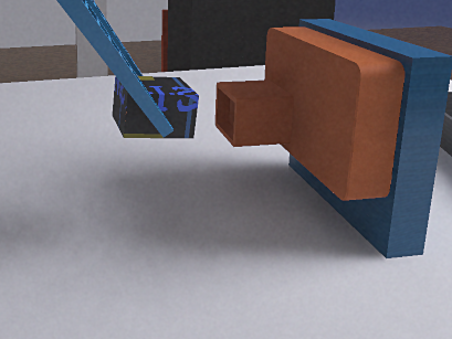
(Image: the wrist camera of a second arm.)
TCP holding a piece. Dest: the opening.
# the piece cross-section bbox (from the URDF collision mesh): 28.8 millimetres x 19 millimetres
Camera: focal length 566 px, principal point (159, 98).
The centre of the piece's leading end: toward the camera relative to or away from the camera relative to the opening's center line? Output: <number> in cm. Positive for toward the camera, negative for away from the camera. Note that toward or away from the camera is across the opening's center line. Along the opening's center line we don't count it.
+4.2

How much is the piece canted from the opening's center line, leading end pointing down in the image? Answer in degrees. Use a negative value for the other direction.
+4.1

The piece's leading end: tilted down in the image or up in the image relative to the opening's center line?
Down

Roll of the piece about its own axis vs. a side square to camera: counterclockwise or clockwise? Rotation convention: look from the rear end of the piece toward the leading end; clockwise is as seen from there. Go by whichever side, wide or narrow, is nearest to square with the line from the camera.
Clockwise

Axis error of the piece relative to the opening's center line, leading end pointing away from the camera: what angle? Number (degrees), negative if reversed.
+4.7

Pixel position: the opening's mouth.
(225, 113)

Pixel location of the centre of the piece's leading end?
(186, 106)

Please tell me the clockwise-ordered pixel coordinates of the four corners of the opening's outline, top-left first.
(217, 87), (234, 102), (233, 141), (216, 122)

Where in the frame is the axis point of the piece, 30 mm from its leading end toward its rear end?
(119, 105)

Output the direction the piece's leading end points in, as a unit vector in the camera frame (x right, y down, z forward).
[0.97, 0.03, 0.26]

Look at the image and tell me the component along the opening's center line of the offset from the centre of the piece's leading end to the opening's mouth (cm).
3.0 cm

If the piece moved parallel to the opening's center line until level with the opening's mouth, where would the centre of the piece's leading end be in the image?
(251, 103)
